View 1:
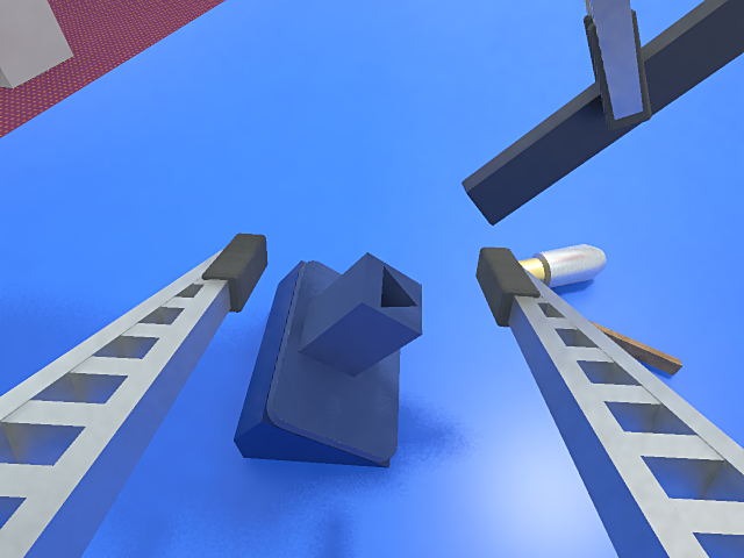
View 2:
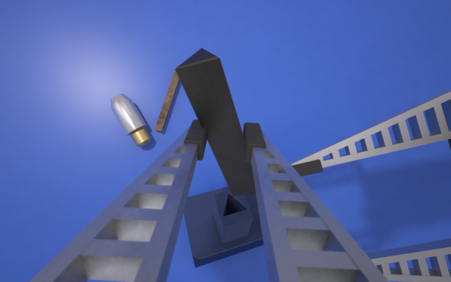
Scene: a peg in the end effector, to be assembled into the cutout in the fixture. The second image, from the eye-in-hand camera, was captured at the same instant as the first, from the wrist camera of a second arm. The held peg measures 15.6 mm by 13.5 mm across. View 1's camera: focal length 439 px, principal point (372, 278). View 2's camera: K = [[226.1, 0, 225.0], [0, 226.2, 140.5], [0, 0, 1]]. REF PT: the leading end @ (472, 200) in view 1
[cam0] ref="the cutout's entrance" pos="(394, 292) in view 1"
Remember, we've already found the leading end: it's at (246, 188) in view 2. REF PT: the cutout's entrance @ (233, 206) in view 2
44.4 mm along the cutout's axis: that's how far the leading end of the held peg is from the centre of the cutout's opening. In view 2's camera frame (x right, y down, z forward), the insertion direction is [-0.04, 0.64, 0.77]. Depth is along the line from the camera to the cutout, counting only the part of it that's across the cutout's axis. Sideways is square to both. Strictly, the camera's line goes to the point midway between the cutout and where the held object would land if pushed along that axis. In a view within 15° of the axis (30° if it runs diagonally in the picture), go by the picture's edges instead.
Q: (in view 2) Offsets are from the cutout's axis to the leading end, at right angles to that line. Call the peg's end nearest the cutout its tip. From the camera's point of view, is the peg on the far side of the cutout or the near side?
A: The near side
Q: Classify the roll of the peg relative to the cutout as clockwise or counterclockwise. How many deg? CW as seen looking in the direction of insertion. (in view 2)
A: clockwise, 20 degrees
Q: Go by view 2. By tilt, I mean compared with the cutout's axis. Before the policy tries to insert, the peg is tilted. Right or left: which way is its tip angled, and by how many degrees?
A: Right, 20 degrees
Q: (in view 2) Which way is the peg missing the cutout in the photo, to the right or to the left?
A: It's missing it to the right.
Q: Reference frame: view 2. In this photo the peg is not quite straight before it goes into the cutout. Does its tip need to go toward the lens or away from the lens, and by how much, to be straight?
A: Away from the lens, 4°
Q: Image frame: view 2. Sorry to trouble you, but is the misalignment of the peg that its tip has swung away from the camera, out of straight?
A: No
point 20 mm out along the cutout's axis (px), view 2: (235, 193)
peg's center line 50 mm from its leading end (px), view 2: (220, 117)
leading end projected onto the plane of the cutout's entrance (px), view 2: (239, 218)
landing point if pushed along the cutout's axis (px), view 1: (370, 283)
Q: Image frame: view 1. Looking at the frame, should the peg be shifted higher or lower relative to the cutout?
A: Lower
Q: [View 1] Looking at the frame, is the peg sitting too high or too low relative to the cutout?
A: Too high
